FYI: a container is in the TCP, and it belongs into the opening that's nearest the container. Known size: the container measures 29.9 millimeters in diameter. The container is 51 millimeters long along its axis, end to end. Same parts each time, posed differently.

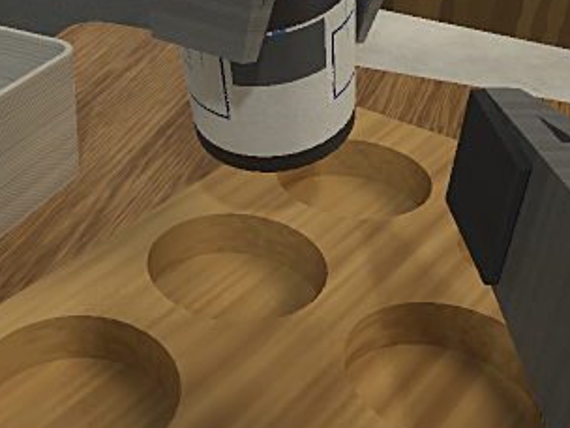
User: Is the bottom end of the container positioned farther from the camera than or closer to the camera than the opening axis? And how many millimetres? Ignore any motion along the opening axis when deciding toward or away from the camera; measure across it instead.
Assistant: 9.9 mm farther

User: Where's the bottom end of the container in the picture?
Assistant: [274, 124]

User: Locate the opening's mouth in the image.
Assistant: [236, 263]

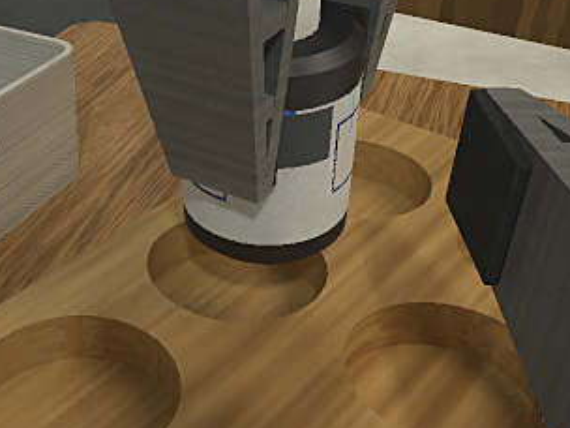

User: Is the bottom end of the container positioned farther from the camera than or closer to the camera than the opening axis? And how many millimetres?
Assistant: 2.1 mm closer

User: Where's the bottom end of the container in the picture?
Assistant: [264, 220]

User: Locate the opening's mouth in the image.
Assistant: [236, 263]

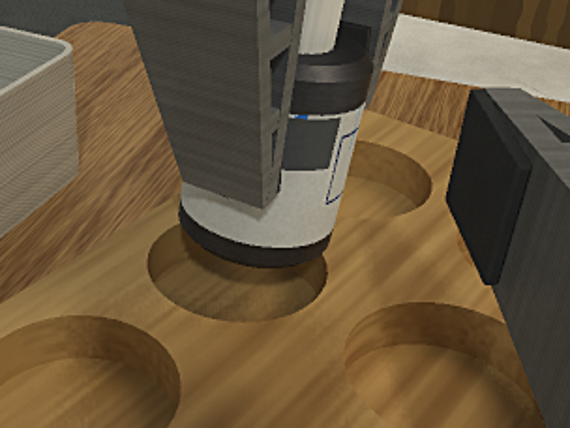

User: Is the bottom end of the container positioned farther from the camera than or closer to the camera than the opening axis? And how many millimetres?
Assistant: 2.9 mm farther

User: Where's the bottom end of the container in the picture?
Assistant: [252, 231]

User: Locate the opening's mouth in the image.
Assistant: [236, 263]

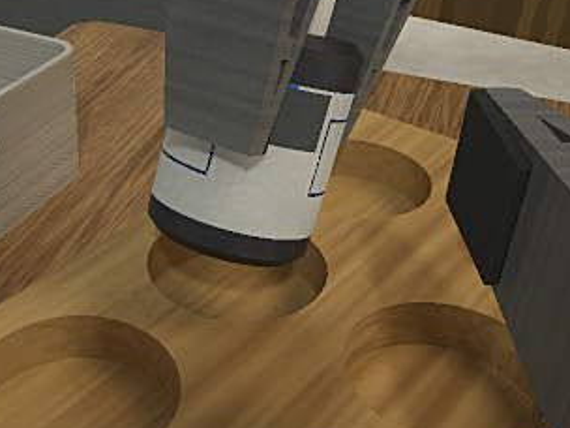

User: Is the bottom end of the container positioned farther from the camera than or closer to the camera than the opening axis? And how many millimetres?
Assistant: 7.7 mm closer

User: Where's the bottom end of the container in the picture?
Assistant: [223, 238]

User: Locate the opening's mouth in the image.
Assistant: [236, 263]
